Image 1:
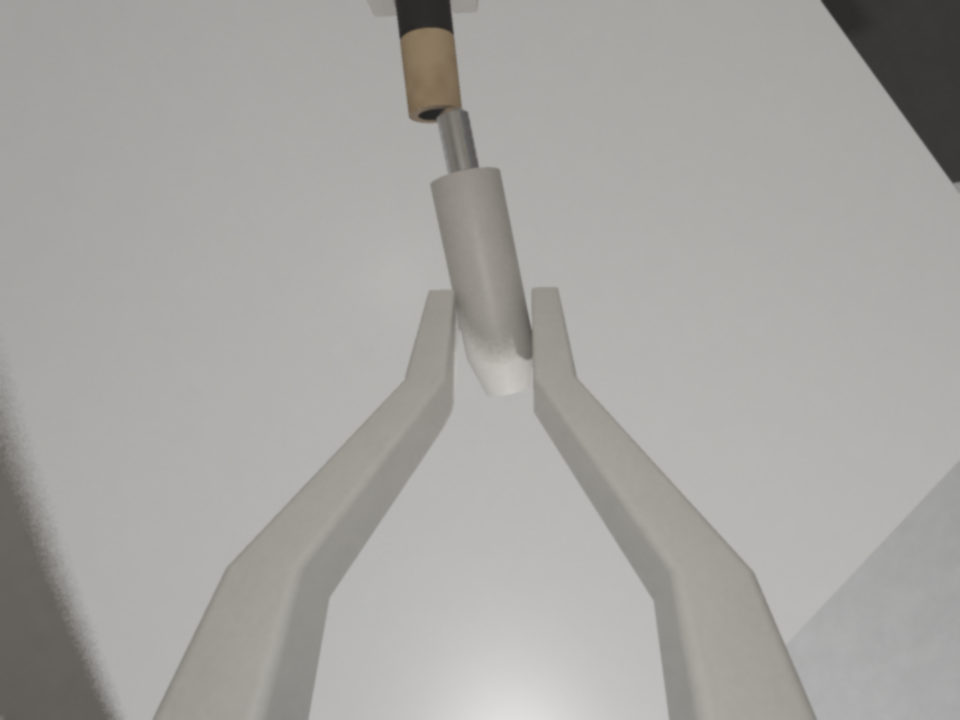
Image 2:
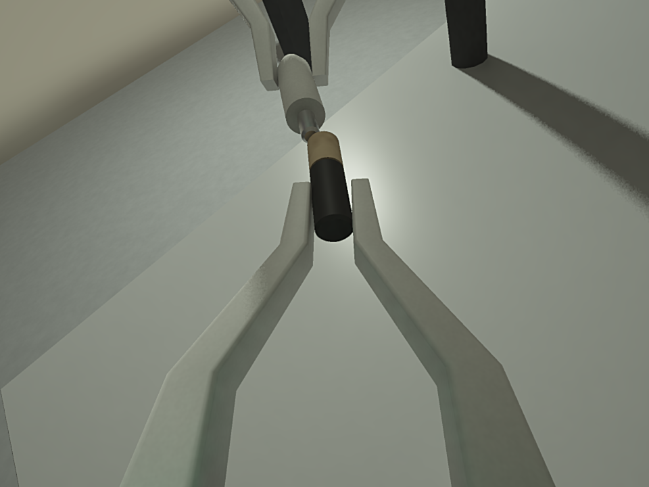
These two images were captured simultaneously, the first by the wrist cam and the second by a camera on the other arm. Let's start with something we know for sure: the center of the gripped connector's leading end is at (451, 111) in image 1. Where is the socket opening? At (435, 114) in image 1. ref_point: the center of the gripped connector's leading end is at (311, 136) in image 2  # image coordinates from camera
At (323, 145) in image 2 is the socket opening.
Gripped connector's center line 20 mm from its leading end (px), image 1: (476, 231)
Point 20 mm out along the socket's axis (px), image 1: (449, 232)
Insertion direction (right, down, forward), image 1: [-0.11, -0.99, -0.11]
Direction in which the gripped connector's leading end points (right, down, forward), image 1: [-0.20, -0.97, -0.11]
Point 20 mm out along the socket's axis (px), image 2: (318, 108)
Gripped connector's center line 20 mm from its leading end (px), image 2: (301, 102)
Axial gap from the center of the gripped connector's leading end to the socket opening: 0.001 m
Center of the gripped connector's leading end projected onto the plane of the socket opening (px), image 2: (311, 138)
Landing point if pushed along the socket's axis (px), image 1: (451, 106)

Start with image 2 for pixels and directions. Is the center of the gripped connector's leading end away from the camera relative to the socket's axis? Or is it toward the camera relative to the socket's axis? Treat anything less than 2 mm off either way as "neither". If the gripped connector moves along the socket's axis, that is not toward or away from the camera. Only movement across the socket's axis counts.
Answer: Toward

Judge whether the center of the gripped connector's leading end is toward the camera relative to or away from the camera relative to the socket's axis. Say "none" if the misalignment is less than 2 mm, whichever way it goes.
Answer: Toward

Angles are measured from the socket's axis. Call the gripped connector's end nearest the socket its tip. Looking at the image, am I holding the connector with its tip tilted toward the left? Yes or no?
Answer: No

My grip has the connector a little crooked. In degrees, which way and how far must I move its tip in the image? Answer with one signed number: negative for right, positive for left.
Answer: 5°

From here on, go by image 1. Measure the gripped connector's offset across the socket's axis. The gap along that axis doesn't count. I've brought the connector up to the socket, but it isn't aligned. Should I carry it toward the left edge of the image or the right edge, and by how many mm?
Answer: The left edge, 3 mm
